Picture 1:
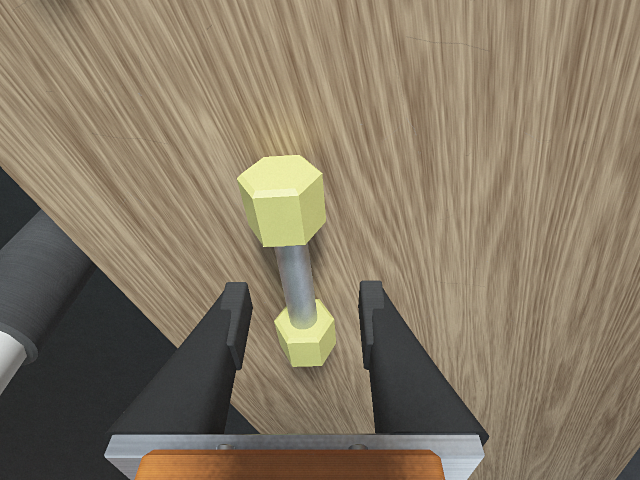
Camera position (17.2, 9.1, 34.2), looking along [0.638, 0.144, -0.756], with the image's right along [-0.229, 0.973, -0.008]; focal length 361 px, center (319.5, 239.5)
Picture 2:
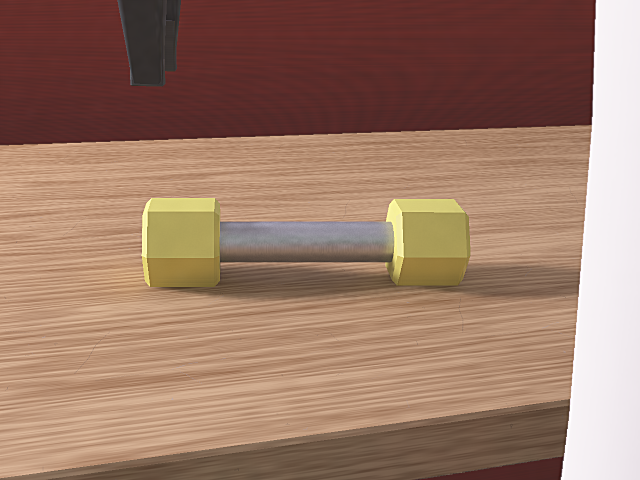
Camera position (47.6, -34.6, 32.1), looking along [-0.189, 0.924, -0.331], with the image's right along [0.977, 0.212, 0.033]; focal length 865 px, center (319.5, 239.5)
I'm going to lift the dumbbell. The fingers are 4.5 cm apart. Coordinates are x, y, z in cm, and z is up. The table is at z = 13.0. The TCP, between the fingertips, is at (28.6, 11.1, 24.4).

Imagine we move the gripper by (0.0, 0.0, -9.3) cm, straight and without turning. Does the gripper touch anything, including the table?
Yes

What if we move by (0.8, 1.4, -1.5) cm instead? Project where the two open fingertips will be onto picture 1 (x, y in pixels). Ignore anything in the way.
(284, 287) and (380, 286)

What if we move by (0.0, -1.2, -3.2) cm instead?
(235, 240) and (329, 239)

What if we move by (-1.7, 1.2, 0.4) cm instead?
(285, 279) and (403, 278)

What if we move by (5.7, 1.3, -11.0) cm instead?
(282, 233) and (342, 232)

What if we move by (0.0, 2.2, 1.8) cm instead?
(300, 340) and (417, 339)

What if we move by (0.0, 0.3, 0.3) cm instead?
(256, 302) and (366, 301)

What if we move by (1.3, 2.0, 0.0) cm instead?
(292, 321) and (393, 320)
